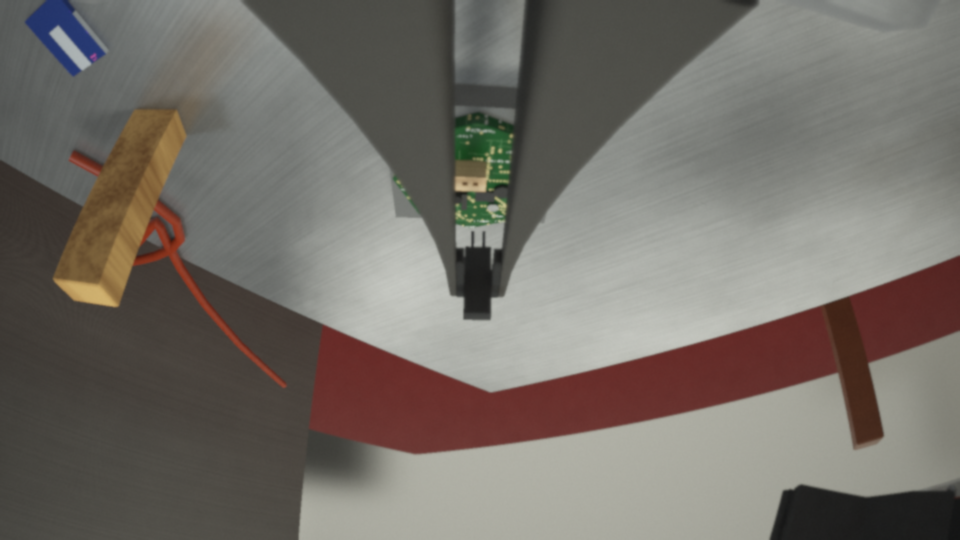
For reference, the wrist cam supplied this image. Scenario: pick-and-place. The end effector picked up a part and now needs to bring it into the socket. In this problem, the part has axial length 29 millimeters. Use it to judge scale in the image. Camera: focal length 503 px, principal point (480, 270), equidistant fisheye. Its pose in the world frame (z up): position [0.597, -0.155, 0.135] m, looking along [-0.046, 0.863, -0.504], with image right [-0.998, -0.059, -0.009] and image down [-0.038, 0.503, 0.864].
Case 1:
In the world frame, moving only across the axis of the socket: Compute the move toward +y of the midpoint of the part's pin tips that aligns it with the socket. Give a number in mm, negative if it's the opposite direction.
+2
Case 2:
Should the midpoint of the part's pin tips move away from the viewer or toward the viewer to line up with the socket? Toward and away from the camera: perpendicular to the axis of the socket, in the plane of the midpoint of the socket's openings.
away
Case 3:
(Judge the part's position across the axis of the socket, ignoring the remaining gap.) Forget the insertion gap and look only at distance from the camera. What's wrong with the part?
Too close to the camera.
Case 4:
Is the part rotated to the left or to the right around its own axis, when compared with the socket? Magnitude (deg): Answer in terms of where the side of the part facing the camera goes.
Can't tell exactly from this view: somewhere between 17 degrees left and 11 degrees right. I'd look again from closer, or from another side.
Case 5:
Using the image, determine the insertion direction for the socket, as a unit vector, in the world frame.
[0.00, 0.00, -1.00]
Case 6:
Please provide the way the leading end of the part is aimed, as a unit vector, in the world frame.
[0.00, 0.01, -1.00]
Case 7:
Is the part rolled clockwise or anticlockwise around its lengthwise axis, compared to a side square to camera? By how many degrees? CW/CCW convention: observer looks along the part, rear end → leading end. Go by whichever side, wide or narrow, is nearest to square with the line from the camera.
Unclear from this view: somewhere between 21 degrees clockwise and 7 degrees anticlockwise. A closer look or another angle would help.
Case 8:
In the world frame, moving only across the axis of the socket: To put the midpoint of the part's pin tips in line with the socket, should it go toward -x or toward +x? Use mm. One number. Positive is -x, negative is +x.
-3
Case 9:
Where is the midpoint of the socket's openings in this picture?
(470, 184)
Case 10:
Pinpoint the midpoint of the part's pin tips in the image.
(478, 232)
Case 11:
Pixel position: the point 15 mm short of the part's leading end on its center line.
(477, 273)
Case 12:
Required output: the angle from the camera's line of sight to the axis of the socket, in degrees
50
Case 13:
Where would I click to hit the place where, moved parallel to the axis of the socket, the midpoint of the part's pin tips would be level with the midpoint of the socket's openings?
(479, 180)
